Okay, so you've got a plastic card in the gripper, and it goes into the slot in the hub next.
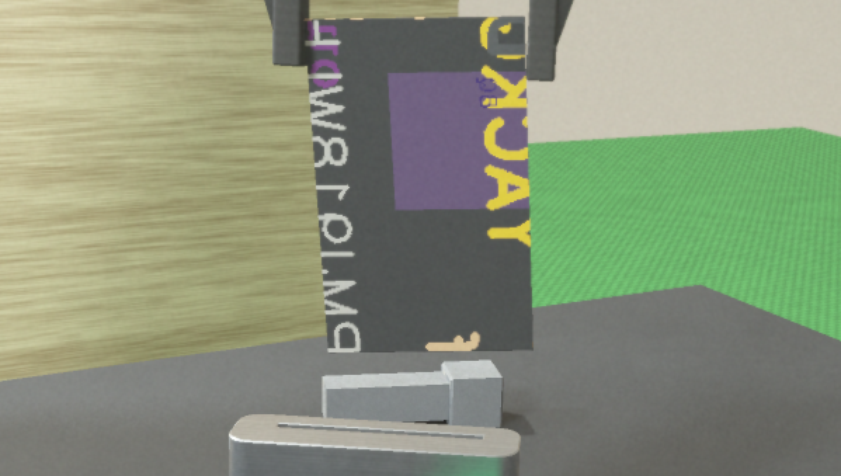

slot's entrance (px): (380, 430)
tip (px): (430, 351)
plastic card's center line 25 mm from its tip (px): (426, 259)
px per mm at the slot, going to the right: 3.7
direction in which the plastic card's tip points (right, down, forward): [0.01, 0.95, 0.31]
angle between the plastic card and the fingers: 7.4°
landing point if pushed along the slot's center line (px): (428, 440)
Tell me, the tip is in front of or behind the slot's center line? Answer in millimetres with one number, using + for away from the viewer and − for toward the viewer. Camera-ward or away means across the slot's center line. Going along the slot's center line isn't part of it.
-6
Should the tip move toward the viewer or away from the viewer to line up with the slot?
away
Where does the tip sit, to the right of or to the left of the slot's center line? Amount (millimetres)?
13 mm right
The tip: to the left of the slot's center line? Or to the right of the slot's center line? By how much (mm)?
13 mm right
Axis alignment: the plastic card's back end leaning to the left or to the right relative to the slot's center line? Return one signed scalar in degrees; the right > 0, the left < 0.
-4.1
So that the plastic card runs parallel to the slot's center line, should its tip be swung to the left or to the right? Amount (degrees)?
4.1° left
